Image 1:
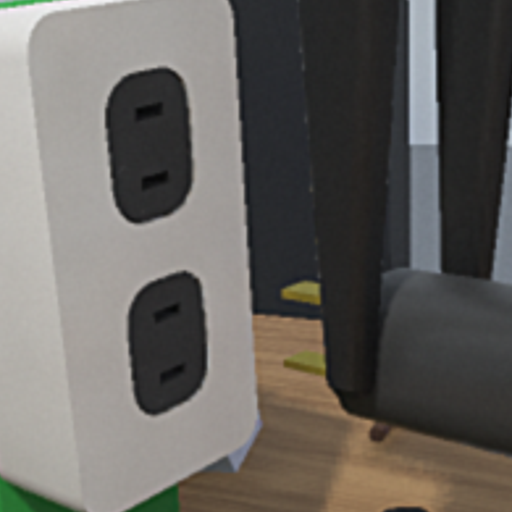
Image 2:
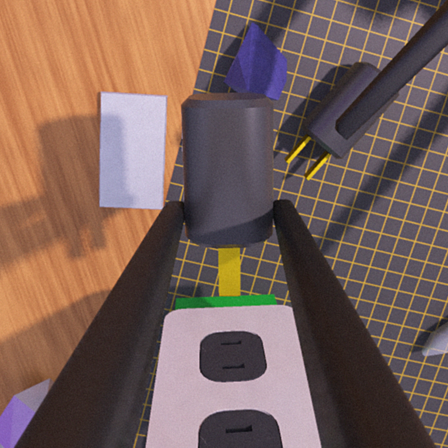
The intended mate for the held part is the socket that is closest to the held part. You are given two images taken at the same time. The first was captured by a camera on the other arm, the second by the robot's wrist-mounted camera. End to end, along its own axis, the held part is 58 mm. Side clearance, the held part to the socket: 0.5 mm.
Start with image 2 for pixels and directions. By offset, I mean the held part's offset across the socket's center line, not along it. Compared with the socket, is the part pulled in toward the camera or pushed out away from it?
Pulled in
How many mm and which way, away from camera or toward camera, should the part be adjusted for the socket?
9.1 mm away from the camera.
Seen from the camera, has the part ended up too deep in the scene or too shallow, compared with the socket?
Too shallow
